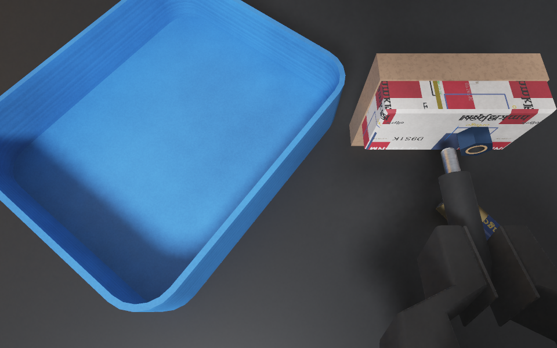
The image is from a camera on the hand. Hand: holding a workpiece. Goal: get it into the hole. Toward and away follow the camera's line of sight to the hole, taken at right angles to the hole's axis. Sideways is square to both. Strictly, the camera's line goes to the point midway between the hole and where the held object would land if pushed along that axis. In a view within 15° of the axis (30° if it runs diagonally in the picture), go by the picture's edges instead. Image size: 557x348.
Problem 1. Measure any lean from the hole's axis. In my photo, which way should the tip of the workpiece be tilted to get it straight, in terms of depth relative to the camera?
Away from the camera
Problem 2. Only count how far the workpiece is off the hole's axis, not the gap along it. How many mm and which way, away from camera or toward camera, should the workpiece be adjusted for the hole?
6.8 mm away from the camera.
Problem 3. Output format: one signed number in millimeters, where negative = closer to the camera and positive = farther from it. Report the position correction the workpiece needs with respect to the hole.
6.8
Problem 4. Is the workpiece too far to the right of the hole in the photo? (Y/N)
N
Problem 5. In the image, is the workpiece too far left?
Yes
